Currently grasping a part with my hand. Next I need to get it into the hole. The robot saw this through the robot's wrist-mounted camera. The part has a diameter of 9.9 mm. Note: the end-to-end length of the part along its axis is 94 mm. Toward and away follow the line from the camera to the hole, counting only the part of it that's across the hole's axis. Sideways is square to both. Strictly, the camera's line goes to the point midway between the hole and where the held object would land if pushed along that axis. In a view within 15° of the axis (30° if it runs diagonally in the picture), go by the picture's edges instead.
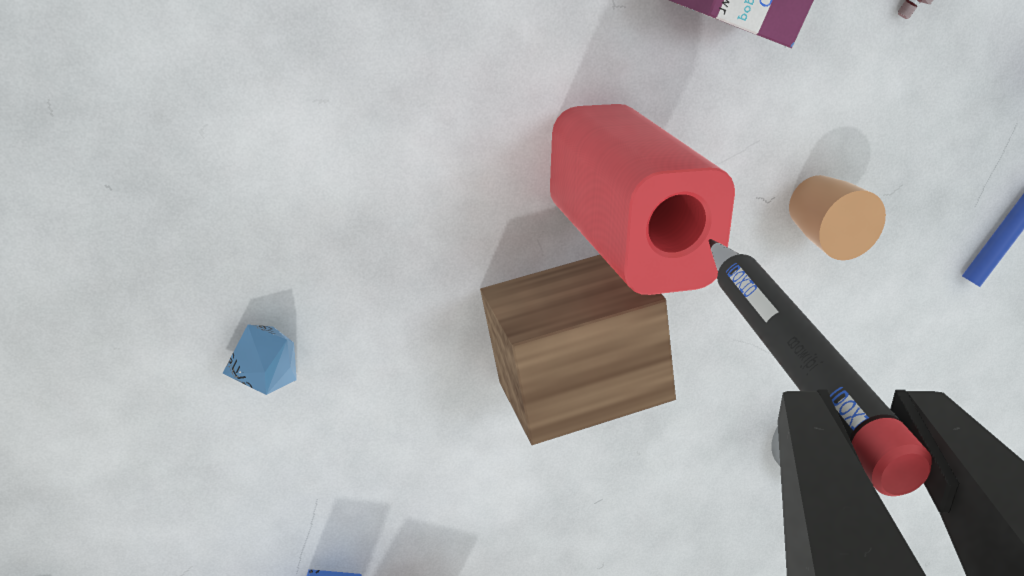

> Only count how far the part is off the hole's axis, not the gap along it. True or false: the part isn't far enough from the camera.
True

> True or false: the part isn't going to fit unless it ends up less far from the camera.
False

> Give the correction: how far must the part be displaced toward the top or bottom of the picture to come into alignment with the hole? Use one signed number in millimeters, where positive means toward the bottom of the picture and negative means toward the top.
+2.2 mm

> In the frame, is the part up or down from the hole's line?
It's up from the line in the frame.

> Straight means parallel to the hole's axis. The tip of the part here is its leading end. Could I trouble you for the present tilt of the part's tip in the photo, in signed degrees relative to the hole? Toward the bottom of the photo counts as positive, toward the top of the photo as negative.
-5.1°

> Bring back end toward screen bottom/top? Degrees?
Toward screen top, 5.1°

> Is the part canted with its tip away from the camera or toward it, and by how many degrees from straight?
Tip away from the camera, 6.2°
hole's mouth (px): [679, 225]
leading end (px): [710, 240]
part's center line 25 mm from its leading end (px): [746, 284]
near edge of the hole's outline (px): [658, 208]
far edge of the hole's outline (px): [698, 242]
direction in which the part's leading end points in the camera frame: [-0.14, -0.43, 0.89]
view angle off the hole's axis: 34.0 deg
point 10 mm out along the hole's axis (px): [695, 239]
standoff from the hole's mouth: 27.2 mm
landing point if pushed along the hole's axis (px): [664, 202]
